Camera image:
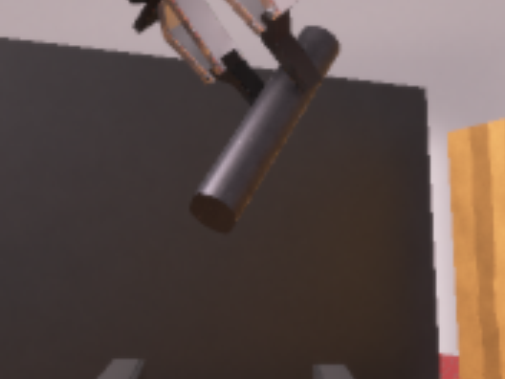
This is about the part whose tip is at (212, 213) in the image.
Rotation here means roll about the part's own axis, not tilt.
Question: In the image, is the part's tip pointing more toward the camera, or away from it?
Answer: toward

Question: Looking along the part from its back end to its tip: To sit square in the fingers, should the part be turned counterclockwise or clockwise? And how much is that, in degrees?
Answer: counterclockwise, 14 deg
